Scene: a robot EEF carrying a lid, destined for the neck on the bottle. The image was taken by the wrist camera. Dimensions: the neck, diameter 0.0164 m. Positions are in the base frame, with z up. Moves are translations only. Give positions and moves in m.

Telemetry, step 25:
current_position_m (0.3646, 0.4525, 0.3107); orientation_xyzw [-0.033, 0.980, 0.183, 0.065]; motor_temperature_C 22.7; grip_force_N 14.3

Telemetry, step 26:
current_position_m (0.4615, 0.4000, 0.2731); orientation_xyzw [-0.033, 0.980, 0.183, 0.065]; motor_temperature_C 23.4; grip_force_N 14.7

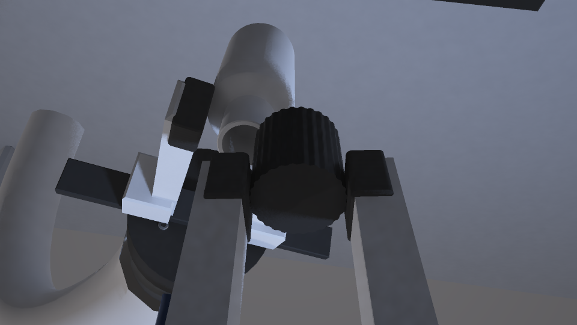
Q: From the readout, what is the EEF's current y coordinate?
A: 0.4000
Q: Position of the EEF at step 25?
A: (0.3646, 0.4525, 0.3107)
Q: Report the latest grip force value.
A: 14.7 N
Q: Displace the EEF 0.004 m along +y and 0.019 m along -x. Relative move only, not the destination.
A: (-0.0190, 0.0040, 0.0000)
